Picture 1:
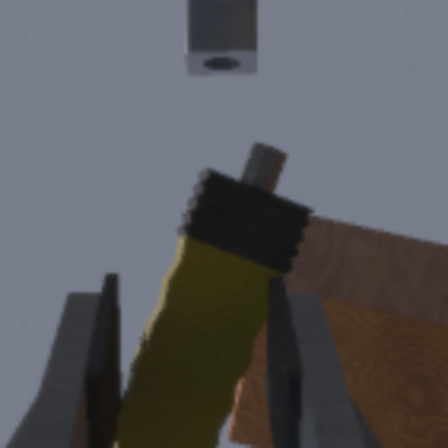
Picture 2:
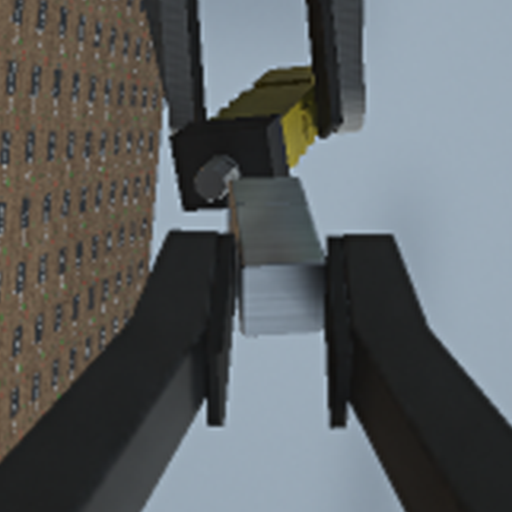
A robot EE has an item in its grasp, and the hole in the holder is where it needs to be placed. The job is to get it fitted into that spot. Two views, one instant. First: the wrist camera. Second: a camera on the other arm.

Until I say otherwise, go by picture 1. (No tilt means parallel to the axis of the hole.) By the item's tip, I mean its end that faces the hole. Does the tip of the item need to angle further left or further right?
Further left
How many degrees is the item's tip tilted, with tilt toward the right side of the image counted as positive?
21°
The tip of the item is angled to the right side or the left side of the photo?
It is angled to the right side.
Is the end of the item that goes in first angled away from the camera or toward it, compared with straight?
toward
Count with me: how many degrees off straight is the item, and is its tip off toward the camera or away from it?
6 degrees, toward the camera.
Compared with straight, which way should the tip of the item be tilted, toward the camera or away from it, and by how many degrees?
Away from the camera, 6°
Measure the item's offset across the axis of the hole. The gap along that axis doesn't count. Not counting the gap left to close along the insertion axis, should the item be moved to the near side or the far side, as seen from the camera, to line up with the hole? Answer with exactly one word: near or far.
near
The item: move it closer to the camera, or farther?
Closer
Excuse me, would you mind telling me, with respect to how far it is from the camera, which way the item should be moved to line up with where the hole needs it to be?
Nearer the camera
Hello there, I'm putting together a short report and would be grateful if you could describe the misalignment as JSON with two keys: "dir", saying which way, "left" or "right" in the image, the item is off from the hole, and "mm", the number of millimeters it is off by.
{"dir": "right", "mm": 7}
